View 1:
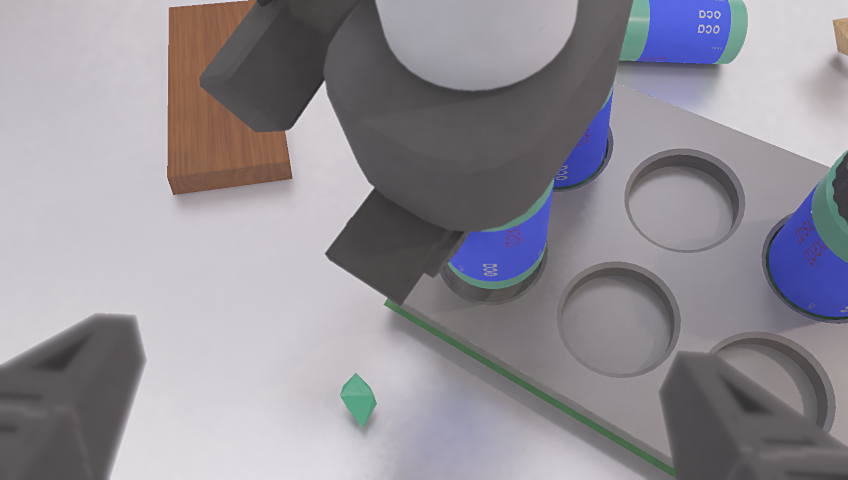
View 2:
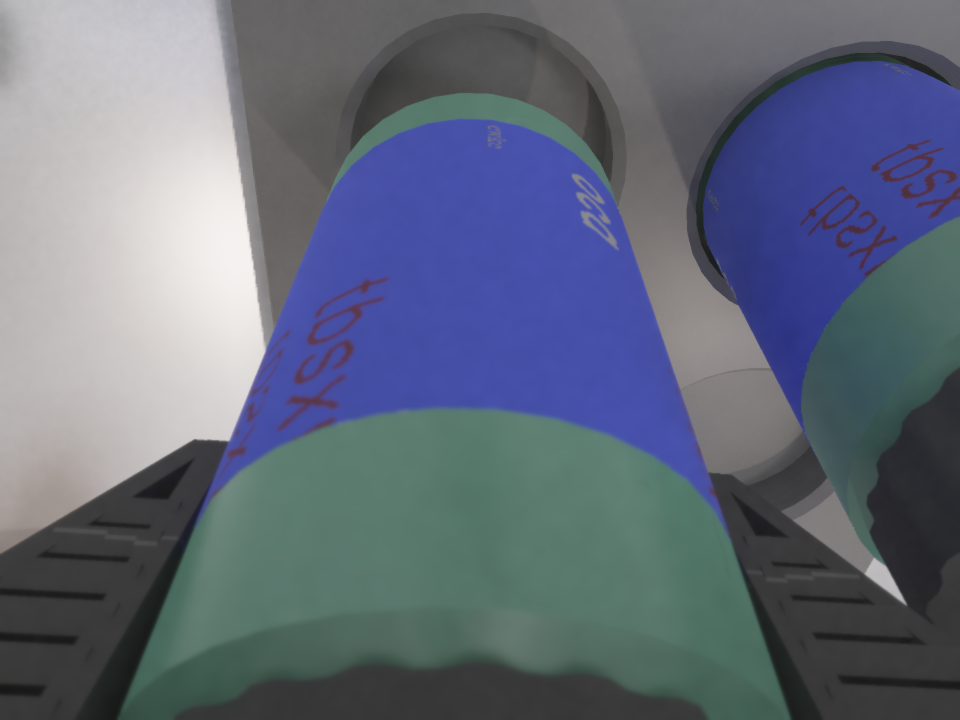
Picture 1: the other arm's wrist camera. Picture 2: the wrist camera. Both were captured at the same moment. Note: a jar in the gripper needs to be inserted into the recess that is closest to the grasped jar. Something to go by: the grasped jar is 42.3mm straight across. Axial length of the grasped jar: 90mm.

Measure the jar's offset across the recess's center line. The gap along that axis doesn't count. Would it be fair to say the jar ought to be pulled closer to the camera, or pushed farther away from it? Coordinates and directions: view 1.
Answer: pushed
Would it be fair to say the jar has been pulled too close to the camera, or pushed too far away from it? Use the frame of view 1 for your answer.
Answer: pulled
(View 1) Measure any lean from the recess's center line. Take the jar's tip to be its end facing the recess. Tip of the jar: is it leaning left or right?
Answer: Left.
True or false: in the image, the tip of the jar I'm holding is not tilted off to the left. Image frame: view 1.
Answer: False
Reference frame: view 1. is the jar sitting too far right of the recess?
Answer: yes
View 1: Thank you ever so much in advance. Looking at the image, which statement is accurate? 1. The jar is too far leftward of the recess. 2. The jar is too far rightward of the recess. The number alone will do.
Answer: 2
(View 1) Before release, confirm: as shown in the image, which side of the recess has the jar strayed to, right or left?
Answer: Right
